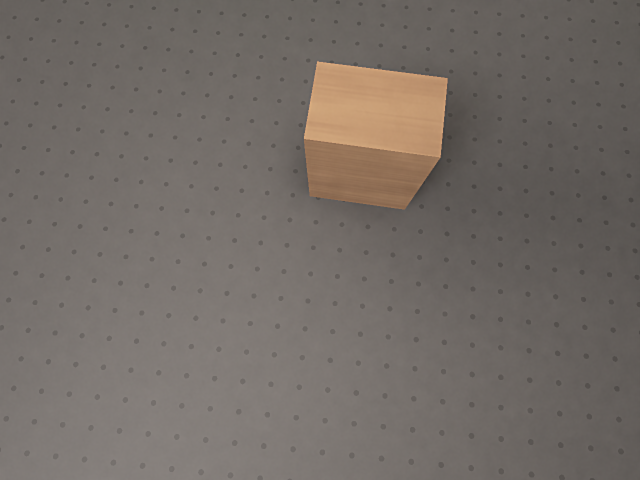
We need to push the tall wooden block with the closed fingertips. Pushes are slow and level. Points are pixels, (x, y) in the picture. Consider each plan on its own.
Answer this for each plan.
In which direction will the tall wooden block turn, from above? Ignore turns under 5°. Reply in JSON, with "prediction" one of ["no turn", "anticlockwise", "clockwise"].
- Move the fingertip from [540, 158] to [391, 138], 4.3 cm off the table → {"prediction": "no turn"}
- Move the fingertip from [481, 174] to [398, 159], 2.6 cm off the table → {"prediction": "no turn"}
